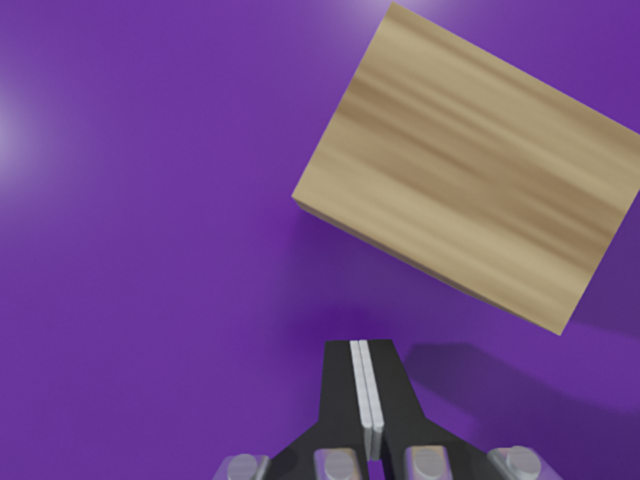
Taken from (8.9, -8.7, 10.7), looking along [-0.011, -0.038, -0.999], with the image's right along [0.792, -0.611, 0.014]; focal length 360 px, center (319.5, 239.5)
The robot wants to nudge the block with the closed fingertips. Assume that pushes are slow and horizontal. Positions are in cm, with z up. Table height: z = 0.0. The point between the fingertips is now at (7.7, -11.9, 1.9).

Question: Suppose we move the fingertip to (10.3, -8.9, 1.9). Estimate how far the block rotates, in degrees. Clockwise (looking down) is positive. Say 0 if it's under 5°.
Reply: 24

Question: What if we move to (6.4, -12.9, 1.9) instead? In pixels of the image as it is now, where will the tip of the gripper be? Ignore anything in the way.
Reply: (339, 417)
